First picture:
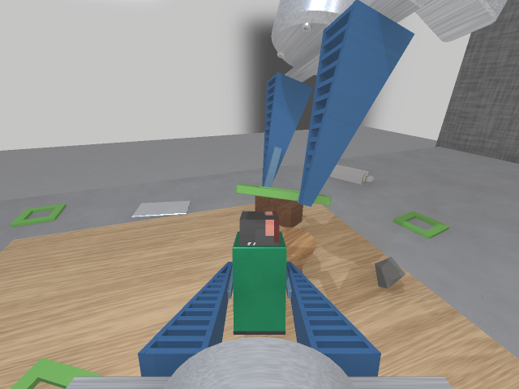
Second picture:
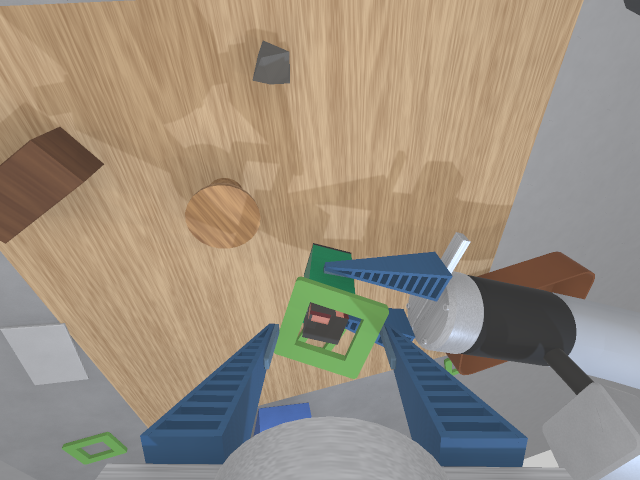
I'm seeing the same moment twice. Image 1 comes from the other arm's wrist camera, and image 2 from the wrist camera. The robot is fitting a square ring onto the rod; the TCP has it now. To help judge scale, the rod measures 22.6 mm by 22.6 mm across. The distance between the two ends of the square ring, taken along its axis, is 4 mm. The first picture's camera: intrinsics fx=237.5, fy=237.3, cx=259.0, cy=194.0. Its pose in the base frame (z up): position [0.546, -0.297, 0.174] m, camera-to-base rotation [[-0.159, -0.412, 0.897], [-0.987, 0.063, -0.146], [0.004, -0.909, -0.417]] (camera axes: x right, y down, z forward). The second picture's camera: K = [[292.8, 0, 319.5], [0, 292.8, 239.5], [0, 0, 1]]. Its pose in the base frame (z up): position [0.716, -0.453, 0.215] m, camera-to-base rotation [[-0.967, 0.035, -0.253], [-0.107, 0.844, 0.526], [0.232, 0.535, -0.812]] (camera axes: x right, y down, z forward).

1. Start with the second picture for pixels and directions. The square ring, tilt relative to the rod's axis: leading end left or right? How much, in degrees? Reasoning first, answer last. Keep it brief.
Leading end at (328, 327)
10 mm back along its center line: (327, 340)
If it were straight, that would be at (328, 342)
The difference has a component of 1.0 px left
At about 1.96 px/mm, that's 1.0 / 1.96 = 0.5 mm
Its rear end leans asin(0.5 / 10) = 3° that way, so its leading end points right
Answer: Right, 3°

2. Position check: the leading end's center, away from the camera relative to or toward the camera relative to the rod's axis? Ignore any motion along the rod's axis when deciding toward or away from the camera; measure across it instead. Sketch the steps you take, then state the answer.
The second picture: leading end at (328, 327), rod at (324, 328)
The first picture: leading end at (280, 196), rod at (259, 215)
Let g be the gap along the axis, d the offset away from the second picture's camera, and s the offset to the right in the second picture
s ≈ 2.2 mm
In the second picture it looks -0.5 mm out along the axis: 0.72 g + 0.69 d - 0.01 s = -0.5
In the first picture it looks 11.4 mm out along the axis: 0.97 g - 0.06 d - 0.22 s = 11.4
Solving: g = 11.5 mm, d = -12.7 mm
Answer: Toward

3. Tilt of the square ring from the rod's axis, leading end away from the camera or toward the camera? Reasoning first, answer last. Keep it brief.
If it were straight, the square ring would be seen about 46° from end-on
It's seen about 38° from end-on
Its rear end leans 46 - 38 = 8° toward the camera, so its leading end points away from the camera
Answer: Away

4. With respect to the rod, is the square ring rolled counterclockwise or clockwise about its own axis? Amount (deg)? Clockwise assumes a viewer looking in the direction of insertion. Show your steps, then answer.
Across its leading end, its midline runs from (285, 313) to (371, 341)
Matched to the rod, that would run from (284, 314) to (372, 340)
So it's rolled about 2° clockwise
Answer: Clockwise, 2°

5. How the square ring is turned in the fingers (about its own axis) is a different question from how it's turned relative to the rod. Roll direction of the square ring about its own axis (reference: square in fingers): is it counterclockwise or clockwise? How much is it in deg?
Clockwise, 19°
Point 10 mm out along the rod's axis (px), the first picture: (259, 198)
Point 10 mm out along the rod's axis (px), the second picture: (324, 341)
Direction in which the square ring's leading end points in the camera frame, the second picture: [0.09, -0.35, 0.93]
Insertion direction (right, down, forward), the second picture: [0.04, -0.49, 0.87]
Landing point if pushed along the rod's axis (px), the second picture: (329, 312)
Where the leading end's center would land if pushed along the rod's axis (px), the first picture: (280, 214)
